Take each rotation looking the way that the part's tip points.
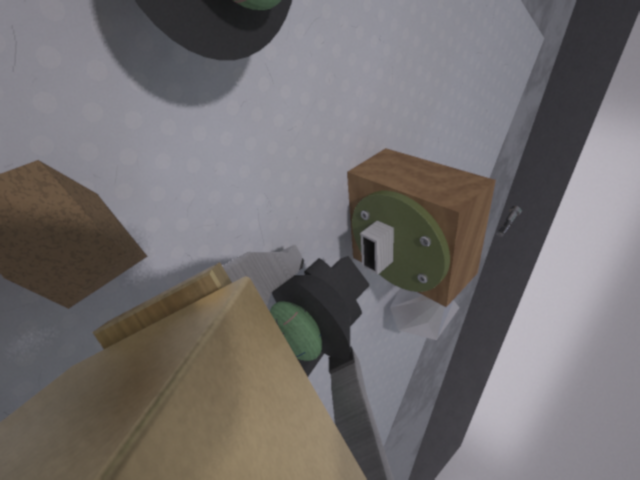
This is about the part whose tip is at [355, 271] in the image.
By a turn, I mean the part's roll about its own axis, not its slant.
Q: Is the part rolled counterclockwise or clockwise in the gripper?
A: counterclockwise
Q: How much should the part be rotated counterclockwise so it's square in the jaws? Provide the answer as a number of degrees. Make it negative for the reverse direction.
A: -6
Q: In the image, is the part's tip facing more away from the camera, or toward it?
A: away
